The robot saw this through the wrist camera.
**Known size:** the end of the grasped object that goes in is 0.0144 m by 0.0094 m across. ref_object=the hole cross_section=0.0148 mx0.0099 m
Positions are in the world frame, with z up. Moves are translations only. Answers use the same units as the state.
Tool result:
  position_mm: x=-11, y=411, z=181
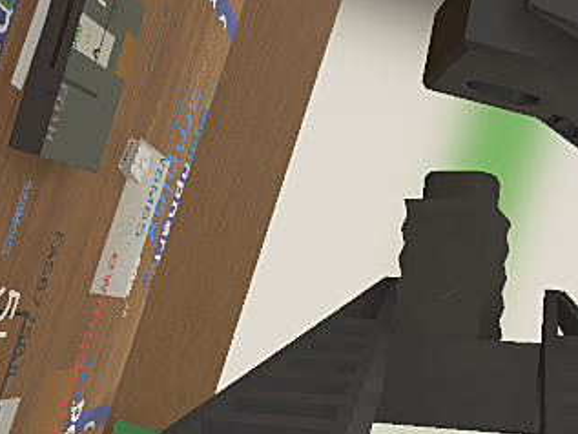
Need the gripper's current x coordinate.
-11
